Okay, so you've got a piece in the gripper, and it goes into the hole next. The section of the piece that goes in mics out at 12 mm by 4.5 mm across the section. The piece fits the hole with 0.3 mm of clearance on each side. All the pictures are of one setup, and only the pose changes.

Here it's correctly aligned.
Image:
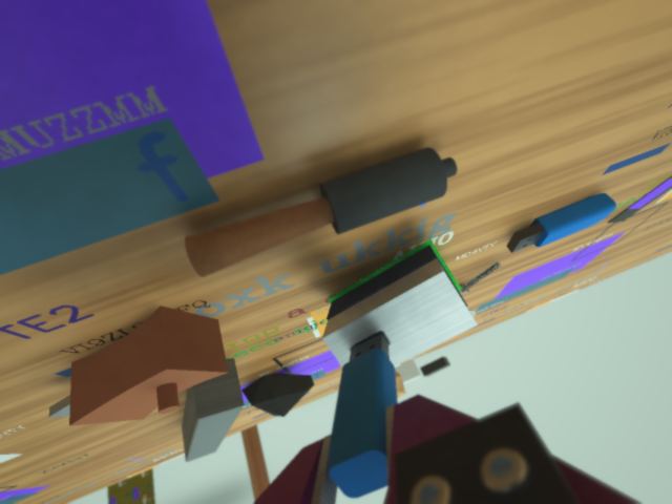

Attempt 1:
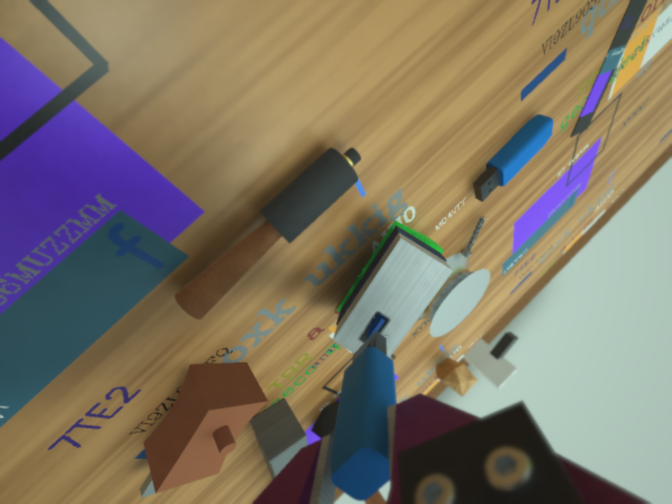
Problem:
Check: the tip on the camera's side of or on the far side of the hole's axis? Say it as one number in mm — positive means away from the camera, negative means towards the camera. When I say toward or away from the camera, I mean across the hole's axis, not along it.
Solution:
0.9
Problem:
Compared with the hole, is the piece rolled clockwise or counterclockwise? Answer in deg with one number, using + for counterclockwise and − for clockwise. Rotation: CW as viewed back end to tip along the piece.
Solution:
-6.9
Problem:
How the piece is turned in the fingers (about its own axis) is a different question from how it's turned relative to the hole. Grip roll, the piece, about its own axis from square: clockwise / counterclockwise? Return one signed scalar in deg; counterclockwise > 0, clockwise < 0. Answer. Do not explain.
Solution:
18.5
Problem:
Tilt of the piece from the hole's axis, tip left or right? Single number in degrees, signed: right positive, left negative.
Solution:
-0.4
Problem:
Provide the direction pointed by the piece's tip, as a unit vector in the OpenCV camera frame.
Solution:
[0.12, -0.27, 0.96]
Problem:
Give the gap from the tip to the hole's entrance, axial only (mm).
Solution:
11.1 mm

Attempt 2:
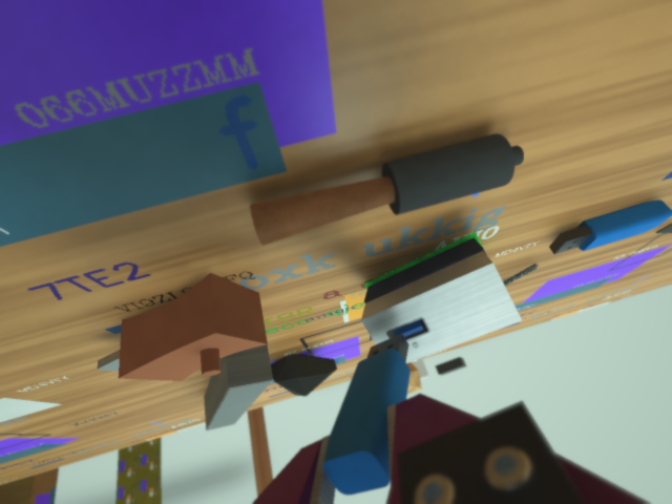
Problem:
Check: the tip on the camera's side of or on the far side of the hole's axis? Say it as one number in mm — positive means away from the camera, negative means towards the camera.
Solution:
2.9
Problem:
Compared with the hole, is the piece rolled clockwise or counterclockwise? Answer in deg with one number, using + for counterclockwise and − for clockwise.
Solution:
4.0
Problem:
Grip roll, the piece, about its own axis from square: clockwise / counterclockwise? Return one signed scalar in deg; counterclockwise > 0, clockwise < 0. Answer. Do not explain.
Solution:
-0.3
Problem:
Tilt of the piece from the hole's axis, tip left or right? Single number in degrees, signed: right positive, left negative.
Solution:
5.9
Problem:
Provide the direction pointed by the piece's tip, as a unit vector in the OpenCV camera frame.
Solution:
[0.29, -0.28, 0.91]
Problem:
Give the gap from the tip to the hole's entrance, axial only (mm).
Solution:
4.4 mm

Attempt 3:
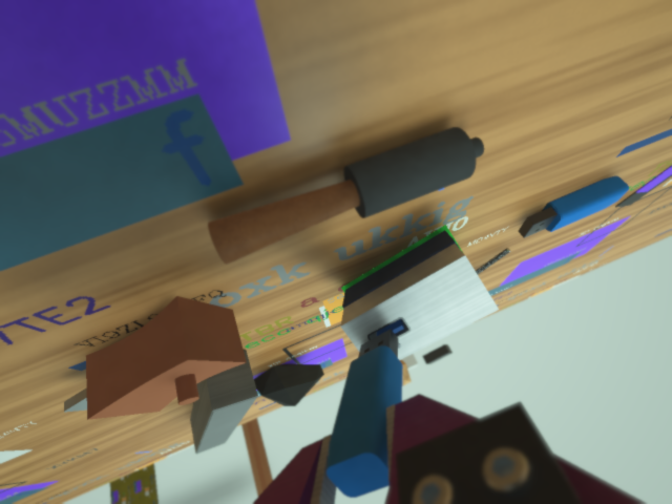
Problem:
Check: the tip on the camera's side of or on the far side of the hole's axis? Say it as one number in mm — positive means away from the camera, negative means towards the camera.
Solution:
2.4
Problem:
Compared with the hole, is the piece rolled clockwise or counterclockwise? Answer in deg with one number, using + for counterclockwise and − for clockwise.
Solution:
2.9
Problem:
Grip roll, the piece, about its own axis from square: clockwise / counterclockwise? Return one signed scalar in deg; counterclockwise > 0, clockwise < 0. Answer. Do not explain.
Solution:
3.3
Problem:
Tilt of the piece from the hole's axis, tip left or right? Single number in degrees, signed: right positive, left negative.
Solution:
6.0
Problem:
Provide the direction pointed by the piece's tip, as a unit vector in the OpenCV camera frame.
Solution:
[0.20, -0.31, 0.93]
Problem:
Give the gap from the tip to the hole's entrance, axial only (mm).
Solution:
1.2 mm

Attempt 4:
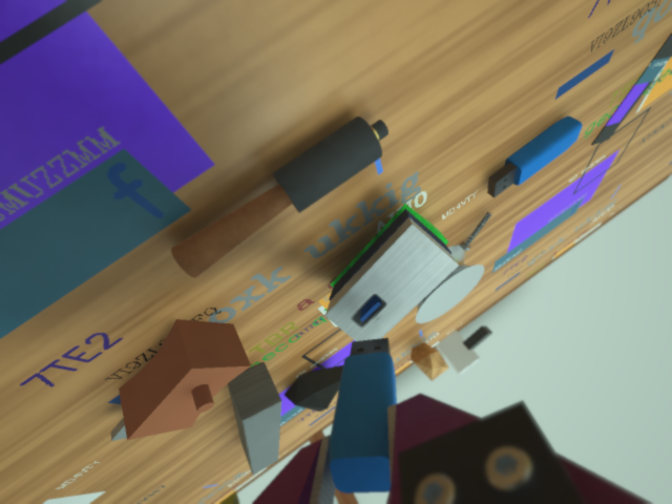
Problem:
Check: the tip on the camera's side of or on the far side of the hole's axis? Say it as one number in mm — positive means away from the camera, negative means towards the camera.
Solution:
6.7
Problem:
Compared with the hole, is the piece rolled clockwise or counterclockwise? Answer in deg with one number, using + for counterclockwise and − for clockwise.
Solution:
-38.1
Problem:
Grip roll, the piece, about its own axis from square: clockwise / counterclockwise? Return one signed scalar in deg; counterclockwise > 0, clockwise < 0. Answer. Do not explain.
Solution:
-22.4
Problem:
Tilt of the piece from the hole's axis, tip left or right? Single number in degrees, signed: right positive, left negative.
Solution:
0.4
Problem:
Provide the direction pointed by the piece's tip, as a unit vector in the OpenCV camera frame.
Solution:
[0.13, -0.28, 0.95]
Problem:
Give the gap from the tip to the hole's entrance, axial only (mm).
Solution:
11.0 mm

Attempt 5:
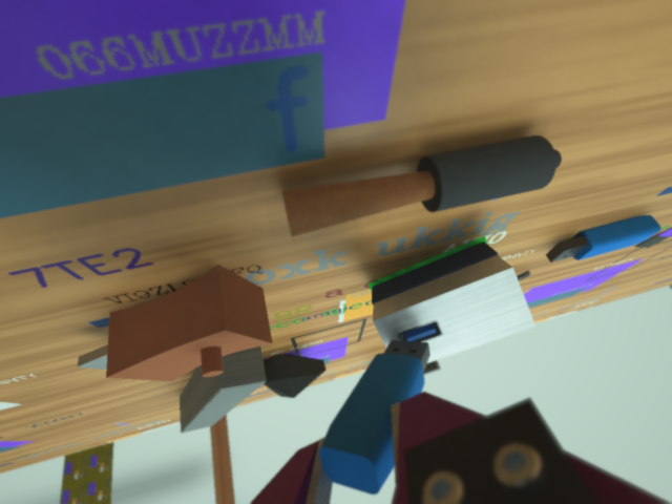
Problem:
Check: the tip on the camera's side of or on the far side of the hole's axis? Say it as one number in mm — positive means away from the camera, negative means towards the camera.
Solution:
2.1
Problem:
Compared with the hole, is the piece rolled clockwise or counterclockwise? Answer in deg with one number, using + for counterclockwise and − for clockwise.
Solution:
-14.7
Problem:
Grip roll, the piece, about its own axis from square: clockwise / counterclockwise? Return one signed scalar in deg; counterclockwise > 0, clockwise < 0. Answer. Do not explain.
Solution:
-24.2
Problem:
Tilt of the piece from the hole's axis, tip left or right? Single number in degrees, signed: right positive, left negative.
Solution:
19.9
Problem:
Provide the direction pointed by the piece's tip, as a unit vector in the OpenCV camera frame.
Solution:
[0.45, -0.28, 0.85]
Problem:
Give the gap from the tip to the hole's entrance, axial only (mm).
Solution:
3.1 mm

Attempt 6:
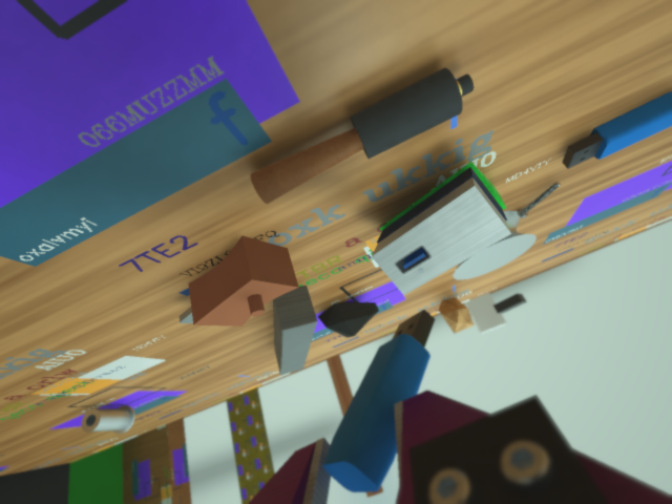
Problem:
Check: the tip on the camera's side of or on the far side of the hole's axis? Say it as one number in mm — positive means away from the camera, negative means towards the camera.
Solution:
4.9
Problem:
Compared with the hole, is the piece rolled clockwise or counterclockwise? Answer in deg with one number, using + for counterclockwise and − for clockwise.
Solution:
10.1
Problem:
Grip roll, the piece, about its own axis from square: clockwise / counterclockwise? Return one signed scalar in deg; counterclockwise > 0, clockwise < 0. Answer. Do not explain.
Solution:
17.7
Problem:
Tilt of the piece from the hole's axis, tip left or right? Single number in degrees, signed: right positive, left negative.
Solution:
10.0
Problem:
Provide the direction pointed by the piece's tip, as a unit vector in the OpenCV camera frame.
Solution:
[0.46, -0.53, 0.71]
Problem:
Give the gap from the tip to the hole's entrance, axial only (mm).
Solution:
30.7 mm

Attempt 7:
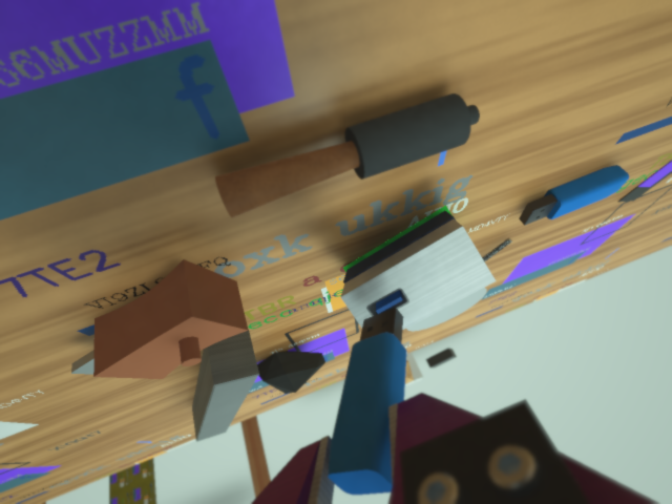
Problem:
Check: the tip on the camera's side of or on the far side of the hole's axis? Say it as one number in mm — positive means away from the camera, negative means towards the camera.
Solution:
1.3
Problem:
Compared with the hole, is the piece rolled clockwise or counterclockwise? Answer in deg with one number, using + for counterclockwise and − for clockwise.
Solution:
0.0
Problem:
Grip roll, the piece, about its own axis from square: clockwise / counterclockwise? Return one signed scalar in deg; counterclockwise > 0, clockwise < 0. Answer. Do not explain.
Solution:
1.6
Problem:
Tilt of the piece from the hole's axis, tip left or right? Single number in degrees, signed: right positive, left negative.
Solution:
6.7
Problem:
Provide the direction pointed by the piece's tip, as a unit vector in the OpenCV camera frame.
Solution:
[0.21, -0.54, 0.81]
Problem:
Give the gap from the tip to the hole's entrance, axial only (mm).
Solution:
7.3 mm
